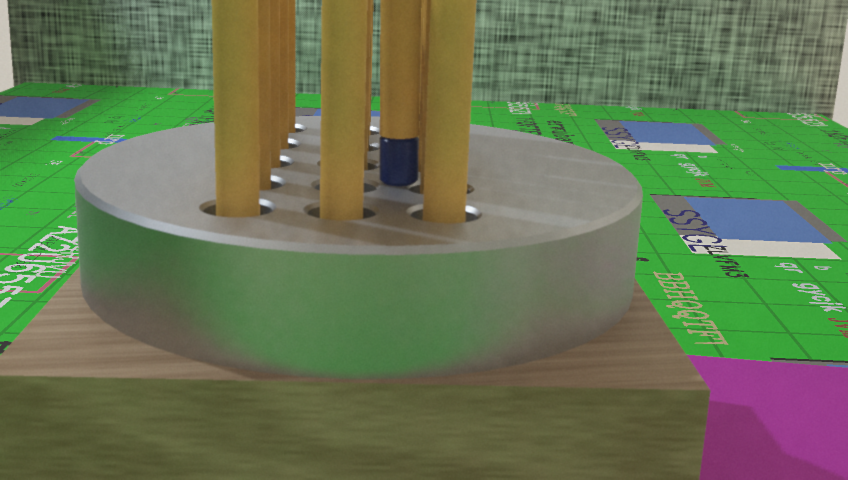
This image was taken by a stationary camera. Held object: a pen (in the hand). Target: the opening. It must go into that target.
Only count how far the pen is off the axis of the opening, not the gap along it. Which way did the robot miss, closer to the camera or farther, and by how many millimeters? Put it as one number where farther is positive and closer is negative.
+3.6 mm

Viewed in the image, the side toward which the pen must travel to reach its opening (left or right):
Left

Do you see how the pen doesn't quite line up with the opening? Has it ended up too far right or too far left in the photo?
It's ended up too far right.
